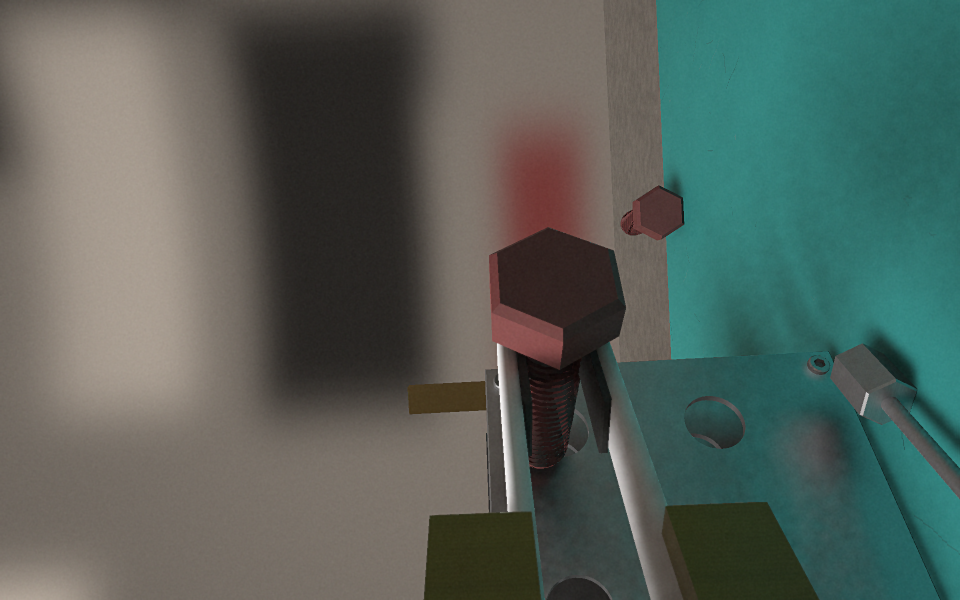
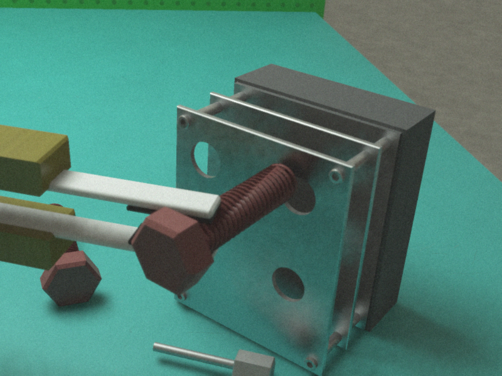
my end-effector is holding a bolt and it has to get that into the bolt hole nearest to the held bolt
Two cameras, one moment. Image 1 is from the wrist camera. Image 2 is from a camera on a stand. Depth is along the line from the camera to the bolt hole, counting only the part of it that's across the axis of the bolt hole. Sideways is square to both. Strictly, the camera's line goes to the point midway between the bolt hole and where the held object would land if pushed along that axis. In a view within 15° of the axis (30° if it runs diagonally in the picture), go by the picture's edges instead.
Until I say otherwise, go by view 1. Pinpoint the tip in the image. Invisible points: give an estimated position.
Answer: [539, 442]
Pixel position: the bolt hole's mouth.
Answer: [559, 429]
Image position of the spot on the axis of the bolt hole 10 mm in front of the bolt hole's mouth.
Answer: [560, 412]
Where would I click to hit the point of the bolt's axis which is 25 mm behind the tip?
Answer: [543, 396]
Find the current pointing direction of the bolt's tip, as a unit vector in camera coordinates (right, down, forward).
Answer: [0.02, 0.63, 0.78]
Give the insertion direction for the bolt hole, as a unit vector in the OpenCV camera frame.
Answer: [0.05, 0.64, 0.77]
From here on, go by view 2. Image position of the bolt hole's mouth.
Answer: [297, 195]
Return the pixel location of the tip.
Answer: [282, 181]
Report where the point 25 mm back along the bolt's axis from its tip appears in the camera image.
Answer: [244, 205]
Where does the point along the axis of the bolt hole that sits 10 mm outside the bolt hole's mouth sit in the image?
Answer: [284, 204]
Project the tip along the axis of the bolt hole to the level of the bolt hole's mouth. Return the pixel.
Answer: [287, 177]
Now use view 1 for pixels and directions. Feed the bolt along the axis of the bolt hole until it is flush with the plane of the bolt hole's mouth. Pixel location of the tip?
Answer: [539, 449]
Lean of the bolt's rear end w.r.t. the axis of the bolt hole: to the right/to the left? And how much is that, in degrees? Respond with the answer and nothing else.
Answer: 2° right
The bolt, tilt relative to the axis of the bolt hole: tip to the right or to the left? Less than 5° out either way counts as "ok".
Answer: ok
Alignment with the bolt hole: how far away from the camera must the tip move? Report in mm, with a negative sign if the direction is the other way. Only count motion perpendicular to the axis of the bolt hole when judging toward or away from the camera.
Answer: +6.5
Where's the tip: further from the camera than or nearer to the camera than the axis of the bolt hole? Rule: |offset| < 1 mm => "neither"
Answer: Nearer
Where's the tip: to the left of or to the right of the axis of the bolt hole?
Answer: Left
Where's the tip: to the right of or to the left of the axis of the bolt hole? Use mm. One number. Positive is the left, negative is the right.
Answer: +5.3
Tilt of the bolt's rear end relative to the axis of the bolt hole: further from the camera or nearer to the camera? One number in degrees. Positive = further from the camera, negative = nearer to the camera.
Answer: -1
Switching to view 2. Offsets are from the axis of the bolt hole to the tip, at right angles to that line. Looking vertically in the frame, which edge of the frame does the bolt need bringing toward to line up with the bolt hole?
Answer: The bottom edge
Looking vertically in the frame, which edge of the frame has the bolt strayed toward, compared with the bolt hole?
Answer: The top edge
